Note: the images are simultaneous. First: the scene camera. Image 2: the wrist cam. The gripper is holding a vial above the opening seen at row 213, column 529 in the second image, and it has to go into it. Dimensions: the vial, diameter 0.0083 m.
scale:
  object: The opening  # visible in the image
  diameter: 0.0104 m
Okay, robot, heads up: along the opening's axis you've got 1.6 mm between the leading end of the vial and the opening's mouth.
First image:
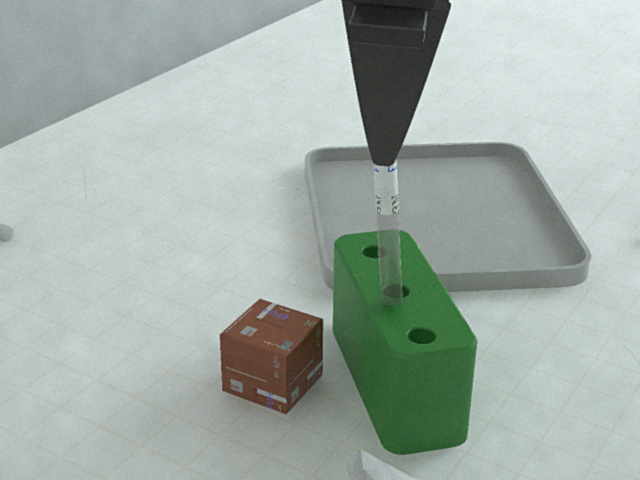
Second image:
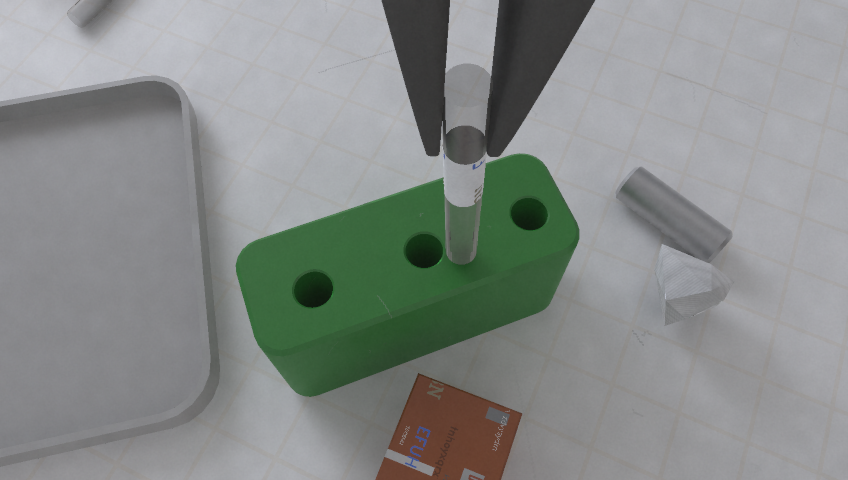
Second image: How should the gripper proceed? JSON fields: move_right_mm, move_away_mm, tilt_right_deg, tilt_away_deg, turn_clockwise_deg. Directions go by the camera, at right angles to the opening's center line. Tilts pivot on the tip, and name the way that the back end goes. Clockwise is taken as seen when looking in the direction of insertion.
{"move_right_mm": 16.3, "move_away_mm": 16.5, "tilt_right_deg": 1, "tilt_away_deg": 5, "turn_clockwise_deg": 0}
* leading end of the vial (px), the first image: [391, 300]
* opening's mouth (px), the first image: [421, 335]
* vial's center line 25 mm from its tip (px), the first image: [389, 243]
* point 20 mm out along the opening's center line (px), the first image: [424, 290]
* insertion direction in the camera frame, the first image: [-0.01, 0.87, 0.50]
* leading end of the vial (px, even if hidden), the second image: [461, 251]
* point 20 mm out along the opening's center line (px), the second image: [540, 175]
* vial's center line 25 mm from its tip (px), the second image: [462, 215]
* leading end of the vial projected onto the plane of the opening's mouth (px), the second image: [460, 253]
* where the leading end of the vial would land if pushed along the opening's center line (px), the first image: [391, 304]
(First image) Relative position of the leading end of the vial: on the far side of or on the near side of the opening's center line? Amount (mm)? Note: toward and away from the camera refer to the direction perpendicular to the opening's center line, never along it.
19.9 mm to the far side
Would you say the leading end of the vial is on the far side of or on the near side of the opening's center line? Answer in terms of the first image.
far side
